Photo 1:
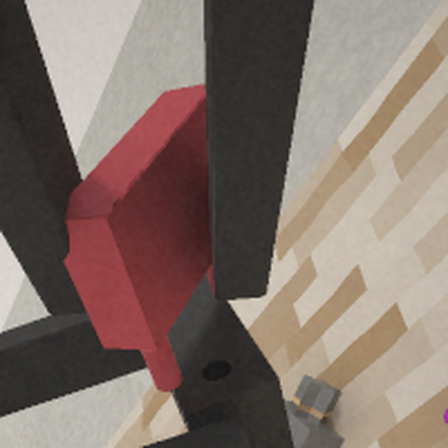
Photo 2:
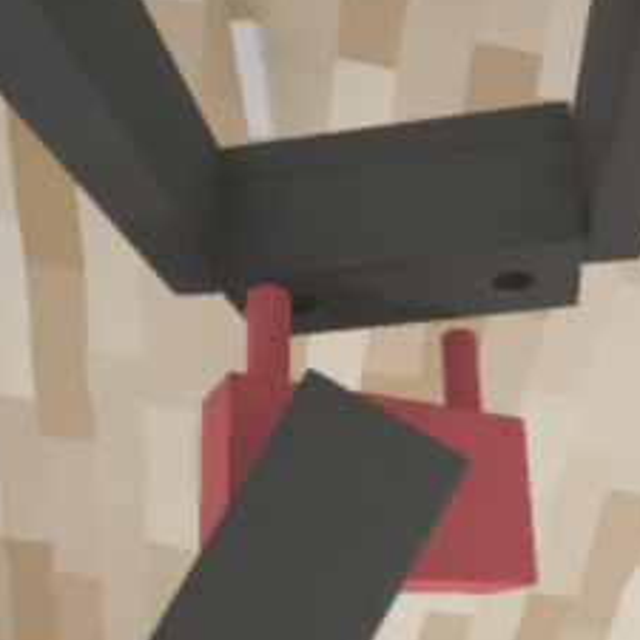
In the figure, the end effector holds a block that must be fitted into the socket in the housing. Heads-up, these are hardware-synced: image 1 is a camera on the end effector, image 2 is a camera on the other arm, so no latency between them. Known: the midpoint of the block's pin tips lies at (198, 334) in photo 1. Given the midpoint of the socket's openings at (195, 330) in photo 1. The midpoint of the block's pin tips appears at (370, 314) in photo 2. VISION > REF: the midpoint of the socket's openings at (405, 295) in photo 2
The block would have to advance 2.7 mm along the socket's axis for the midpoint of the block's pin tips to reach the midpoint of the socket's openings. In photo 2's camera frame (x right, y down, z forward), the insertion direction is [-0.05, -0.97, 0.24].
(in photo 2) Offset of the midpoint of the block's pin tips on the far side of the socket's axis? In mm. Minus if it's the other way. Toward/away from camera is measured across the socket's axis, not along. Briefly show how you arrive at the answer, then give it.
Photo 2: leading end at (370, 314), socket at (405, 295)
Photo 1: leading end at (198, 334), socket at (195, 330)
Let g be the gap along the axis, d the offset away from photo 2's camera, and s the offset to the right in photo 2
s ≈ -5.7 mm
In photo 2 it looks 2.8 mm out along the axis: 0.89 g + 0.46 d + 0.01 s = 2.8
In photo 1 it looks 0.5 mm across the axis (right is positive): 1.0 d + 0.06 s = 0.5
Solving: g = 2.8 mm, d = 0.8 mm
Answer: 0.8
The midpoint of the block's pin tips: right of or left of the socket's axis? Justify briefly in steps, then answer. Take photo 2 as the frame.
Leading end at (370, 314), socket at (405, 295)
Gap along the axis ≈ 2.7 mm
Pushed straight in, it lands at (369, 298)
Its miss has a component of 36.0 px left
Scale that way ≈ 6.29 px/mm
Offset = 36.0 / 6.29 = 5.7 mm
Answer: Left
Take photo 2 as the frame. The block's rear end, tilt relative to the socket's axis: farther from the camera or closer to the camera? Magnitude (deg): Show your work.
If it were straight, the block would be seen about 64° from end-on
It's seen about 64° from end-on
Its rear end leans 64 - 64 = 0°
Answer: 0°
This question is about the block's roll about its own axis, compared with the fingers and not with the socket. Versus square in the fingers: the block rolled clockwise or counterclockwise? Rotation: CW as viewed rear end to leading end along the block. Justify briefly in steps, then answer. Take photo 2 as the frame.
Across its leading end, its midline runs from (248, 288) to (473, 337)
Square in the fingers, that would run from (242, 313) to (493, 315)
So it's rolled about 25° clockwise
Answer: Clockwise
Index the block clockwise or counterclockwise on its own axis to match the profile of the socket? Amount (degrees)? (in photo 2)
40° counterclockwise
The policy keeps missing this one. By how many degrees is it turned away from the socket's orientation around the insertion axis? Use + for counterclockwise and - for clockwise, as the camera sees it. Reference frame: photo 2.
-40°
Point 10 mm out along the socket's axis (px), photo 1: (184, 295)
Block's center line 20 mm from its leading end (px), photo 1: (174, 257)
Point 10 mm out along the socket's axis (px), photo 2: (408, 353)
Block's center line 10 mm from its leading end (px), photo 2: (372, 373)
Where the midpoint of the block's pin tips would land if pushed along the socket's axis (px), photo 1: (201, 343)
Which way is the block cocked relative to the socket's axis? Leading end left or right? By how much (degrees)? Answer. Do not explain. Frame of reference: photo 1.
0°
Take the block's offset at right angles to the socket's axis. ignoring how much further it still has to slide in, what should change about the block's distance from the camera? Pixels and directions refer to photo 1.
make it farther
